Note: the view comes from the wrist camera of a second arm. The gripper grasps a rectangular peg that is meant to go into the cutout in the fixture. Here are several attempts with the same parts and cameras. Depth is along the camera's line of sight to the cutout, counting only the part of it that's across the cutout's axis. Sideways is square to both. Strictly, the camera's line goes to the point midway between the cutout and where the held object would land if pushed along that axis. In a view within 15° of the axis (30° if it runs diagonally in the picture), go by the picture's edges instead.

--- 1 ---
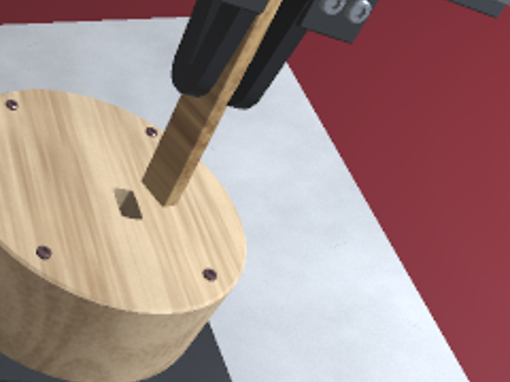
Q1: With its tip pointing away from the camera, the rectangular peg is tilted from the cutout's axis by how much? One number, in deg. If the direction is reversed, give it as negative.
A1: +3

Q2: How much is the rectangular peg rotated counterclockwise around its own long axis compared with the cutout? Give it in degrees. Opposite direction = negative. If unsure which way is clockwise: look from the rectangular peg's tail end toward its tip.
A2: +20
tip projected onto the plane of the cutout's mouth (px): (137, 227)

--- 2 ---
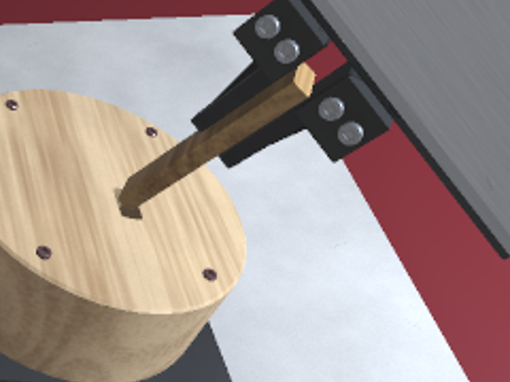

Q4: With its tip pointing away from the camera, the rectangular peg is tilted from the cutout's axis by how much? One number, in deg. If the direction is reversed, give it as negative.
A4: +7

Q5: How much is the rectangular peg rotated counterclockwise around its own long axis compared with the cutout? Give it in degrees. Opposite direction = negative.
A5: -29
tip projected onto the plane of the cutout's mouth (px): (127, 198)

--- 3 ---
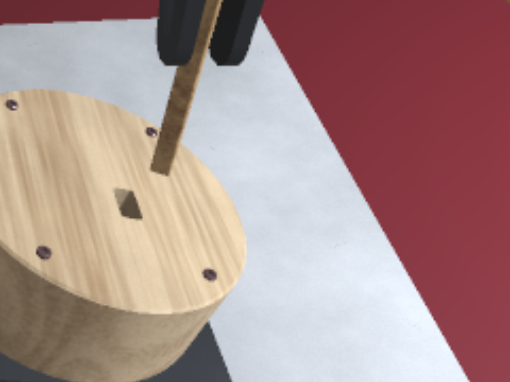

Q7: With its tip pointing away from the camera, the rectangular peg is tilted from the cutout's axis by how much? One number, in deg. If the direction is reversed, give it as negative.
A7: +8

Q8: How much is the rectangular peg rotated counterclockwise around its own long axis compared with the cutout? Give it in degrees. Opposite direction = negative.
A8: -28
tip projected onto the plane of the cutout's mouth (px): (132, 213)

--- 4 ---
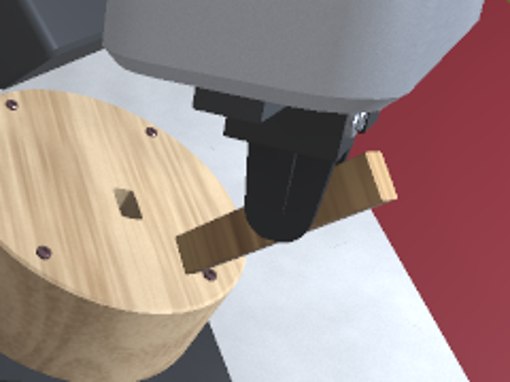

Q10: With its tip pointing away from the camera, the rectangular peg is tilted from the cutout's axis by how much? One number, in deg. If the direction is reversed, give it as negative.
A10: +16

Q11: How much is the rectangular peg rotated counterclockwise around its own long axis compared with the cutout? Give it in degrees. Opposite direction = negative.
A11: +17
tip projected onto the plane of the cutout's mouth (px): (183, 260)

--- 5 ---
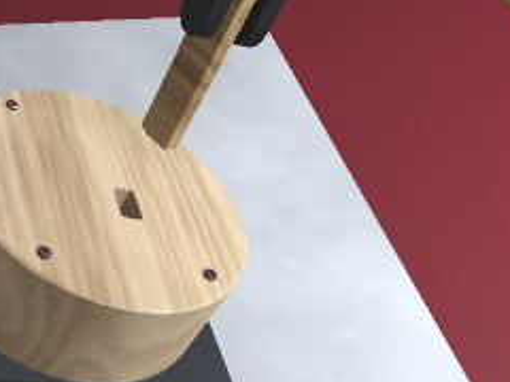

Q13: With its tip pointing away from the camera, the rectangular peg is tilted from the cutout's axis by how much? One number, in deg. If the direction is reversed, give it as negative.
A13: +2

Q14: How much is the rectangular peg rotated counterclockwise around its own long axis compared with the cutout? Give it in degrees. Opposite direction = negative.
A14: +24
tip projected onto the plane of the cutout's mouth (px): (125, 195)

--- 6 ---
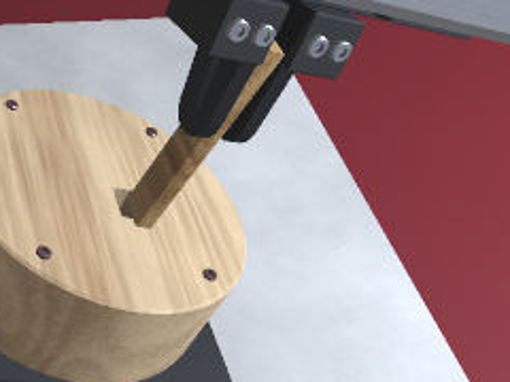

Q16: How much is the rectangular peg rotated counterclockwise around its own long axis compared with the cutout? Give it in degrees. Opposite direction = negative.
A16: +2
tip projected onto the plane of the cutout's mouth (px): (137, 215)
